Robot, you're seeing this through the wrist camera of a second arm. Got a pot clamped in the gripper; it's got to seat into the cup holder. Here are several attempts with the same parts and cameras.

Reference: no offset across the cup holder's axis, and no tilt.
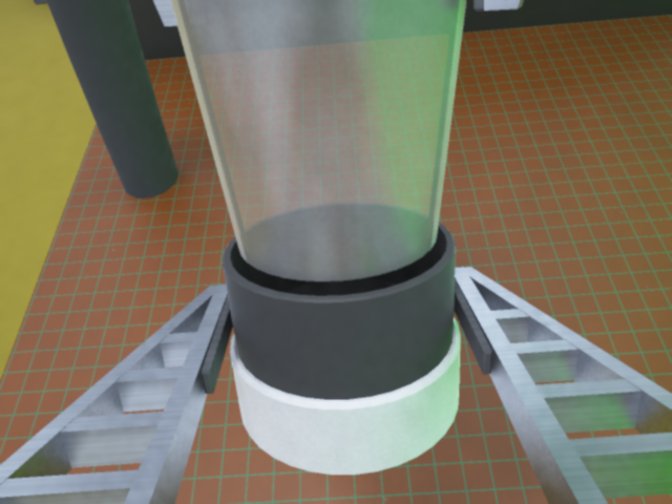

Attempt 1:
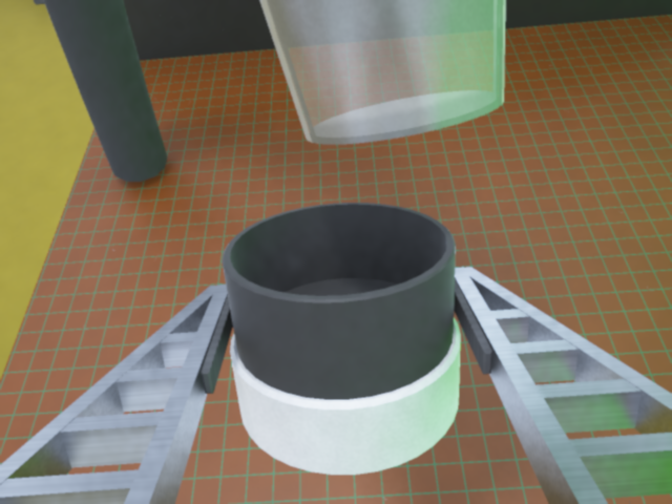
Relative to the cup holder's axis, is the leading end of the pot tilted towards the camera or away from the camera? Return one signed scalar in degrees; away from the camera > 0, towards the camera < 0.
-3
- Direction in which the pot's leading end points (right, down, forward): [0.20, 0.91, 0.36]
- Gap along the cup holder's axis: 0.0222 m

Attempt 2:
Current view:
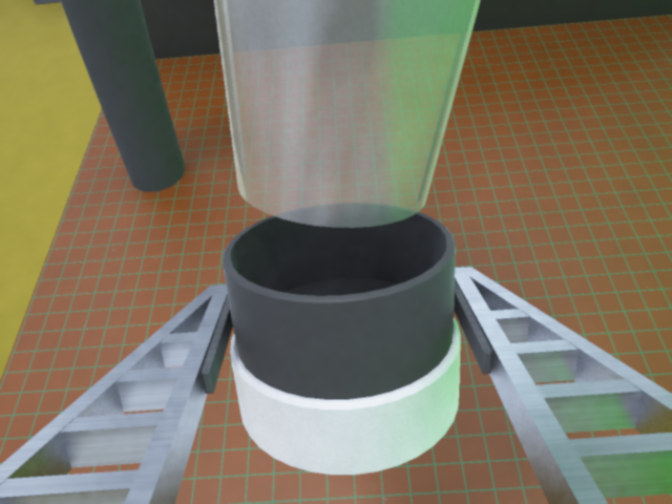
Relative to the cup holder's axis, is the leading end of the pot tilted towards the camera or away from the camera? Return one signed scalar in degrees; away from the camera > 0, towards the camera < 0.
3
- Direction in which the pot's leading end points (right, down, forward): [-0.07, 0.88, 0.47]
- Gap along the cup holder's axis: 0.0086 m

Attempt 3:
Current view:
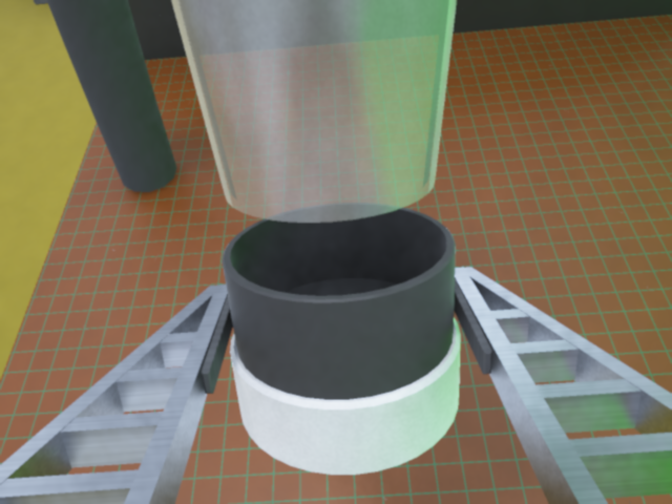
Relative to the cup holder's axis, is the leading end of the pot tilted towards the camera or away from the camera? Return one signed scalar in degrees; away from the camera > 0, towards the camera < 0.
0
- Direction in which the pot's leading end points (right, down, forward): [0.07, 0.90, 0.43]
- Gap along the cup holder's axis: 0.0132 m

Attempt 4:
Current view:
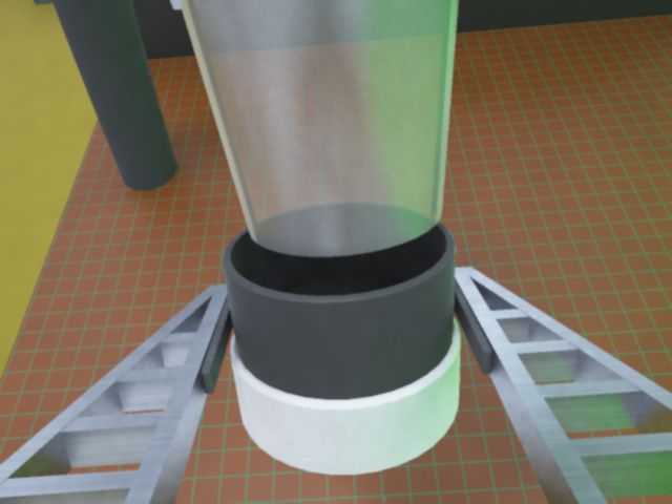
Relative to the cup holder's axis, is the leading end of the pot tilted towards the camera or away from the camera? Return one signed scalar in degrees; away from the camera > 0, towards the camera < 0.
-1
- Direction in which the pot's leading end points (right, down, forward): [0.11, 0.91, 0.40]
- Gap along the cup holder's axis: 0.0039 m

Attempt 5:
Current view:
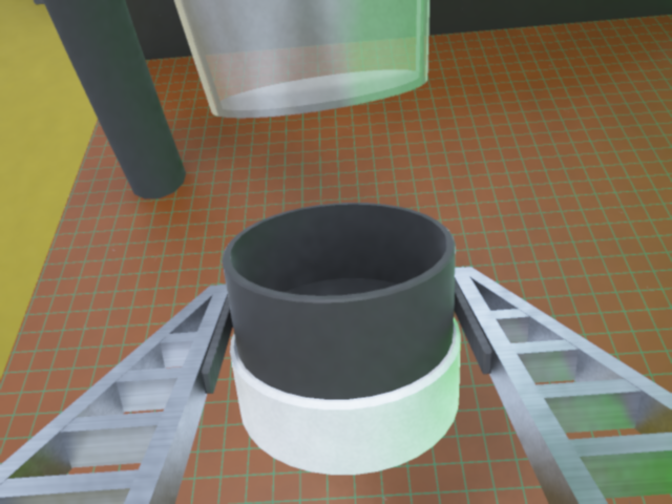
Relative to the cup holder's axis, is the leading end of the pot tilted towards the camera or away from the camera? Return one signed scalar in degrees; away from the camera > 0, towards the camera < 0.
-2
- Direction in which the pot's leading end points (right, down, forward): [0.14, 0.91, 0.39]
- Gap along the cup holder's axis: 0.0293 m

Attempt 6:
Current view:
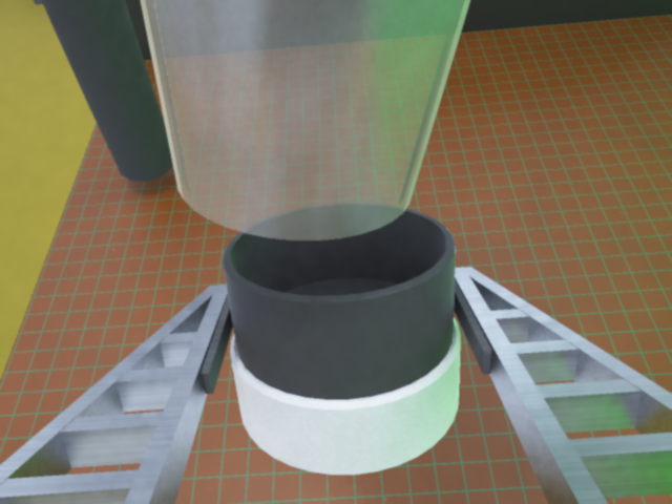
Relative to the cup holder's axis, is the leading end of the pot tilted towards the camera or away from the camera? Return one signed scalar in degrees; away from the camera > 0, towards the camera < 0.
9
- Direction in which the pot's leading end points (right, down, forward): [-0.08, 0.83, 0.55]
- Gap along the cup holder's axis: 0.0177 m
